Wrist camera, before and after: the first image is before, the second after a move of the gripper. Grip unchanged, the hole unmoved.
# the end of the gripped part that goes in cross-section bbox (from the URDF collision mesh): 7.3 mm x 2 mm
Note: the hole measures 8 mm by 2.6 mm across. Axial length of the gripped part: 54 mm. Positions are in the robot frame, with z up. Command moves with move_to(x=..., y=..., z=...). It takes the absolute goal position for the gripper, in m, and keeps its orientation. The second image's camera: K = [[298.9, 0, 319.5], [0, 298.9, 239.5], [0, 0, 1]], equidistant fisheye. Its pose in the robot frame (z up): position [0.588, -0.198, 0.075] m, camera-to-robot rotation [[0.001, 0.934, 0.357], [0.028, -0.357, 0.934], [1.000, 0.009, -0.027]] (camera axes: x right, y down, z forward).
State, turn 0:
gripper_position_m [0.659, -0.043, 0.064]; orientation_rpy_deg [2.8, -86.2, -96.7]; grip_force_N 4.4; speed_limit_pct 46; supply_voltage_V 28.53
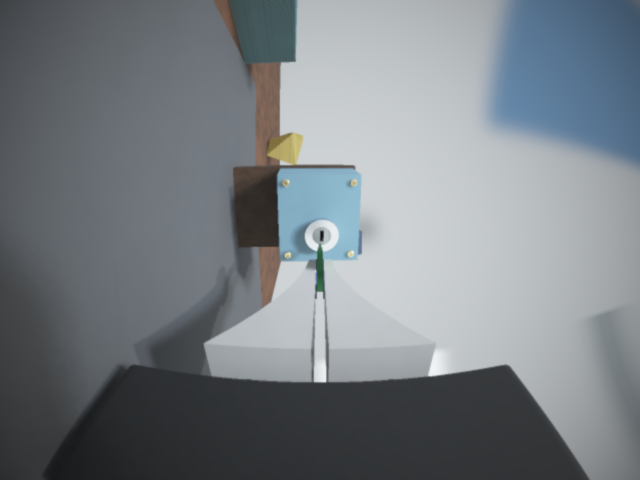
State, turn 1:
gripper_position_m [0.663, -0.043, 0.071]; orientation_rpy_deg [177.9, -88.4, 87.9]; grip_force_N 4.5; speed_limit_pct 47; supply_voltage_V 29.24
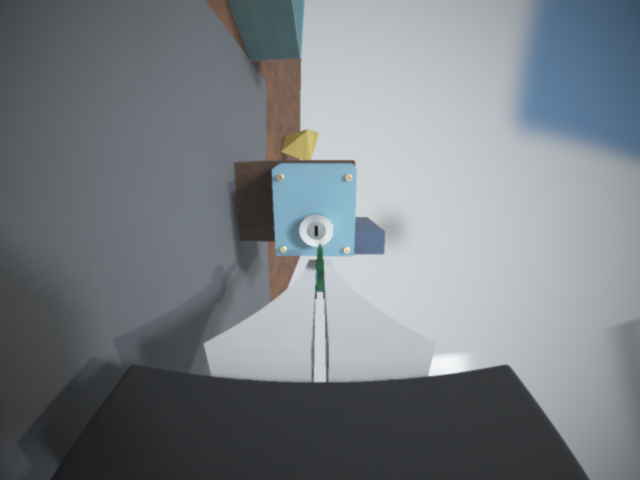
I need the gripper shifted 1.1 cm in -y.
move_to(x=0.663, y=-0.054, z=0.071)
